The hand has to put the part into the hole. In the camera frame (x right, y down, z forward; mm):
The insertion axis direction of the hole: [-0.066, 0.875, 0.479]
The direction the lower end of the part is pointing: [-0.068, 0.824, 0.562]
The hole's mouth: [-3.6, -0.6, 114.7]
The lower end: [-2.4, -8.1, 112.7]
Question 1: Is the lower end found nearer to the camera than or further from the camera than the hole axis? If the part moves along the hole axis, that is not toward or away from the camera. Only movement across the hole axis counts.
further
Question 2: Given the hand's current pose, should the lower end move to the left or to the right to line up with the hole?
left
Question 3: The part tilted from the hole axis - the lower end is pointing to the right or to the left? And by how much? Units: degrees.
0°
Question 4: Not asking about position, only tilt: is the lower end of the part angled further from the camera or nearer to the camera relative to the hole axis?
further
